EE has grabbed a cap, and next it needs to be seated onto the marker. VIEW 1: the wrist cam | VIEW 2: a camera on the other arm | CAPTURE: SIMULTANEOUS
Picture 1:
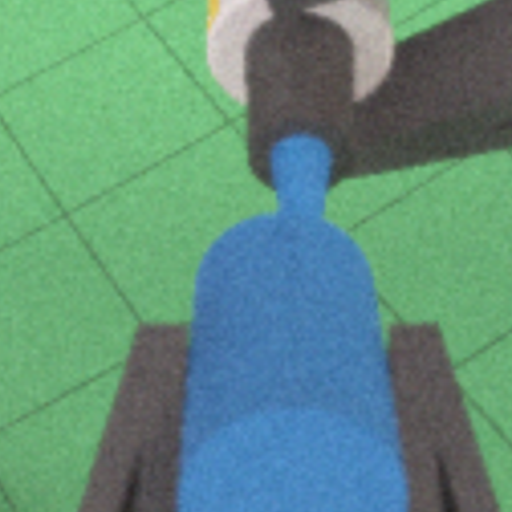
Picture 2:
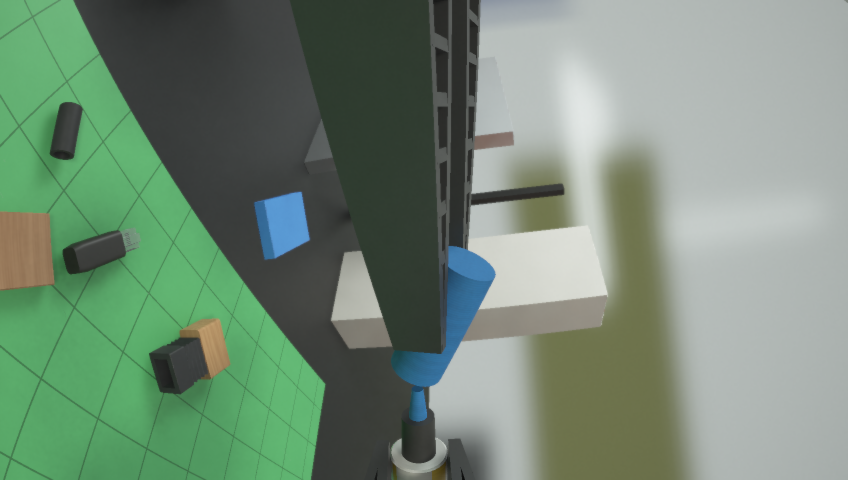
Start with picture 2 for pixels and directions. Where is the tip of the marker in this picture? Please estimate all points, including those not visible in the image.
(417, 388)
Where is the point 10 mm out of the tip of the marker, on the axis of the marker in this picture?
(416, 359)
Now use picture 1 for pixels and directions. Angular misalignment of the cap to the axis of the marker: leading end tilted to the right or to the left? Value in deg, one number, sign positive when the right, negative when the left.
-1
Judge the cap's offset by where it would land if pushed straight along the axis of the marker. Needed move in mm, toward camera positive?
1 mm
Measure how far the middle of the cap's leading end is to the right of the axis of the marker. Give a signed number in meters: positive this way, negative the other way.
-0.002
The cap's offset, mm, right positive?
-2 mm
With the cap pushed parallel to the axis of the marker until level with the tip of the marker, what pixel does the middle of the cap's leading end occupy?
(284, 241)
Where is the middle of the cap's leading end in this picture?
(284, 291)
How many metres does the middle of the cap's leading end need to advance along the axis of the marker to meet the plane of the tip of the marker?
0.006 m
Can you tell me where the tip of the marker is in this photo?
(301, 235)
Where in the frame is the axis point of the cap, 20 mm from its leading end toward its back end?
(288, 398)
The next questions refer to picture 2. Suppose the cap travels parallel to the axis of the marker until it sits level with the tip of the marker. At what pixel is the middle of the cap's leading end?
(416, 385)
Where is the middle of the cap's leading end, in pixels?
(416, 367)
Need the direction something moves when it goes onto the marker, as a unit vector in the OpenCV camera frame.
[0.01, 0.96, 0.28]
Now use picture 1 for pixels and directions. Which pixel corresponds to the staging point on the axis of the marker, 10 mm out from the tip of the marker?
(302, 318)
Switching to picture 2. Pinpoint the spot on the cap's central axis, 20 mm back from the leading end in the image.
(442, 313)
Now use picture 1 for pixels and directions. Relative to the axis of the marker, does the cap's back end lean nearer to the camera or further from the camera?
nearer
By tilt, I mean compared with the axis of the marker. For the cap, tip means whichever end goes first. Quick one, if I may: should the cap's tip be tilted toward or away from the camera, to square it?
Toward
